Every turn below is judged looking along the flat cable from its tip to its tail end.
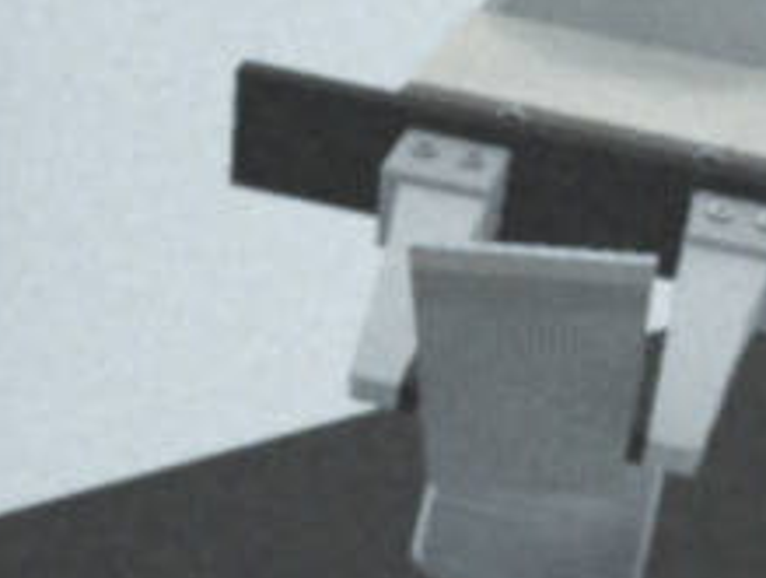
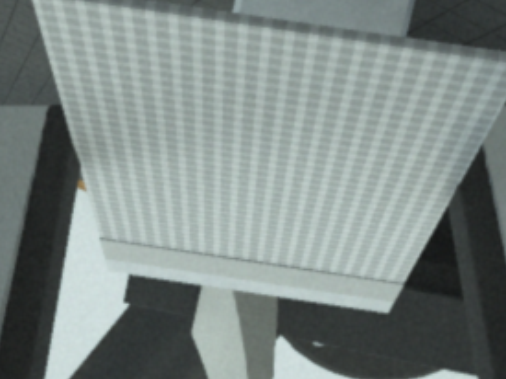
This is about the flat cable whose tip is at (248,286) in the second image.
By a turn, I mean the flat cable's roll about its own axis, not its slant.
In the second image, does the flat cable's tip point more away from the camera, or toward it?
away

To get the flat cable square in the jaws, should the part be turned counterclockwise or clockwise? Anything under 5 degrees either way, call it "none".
clockwise
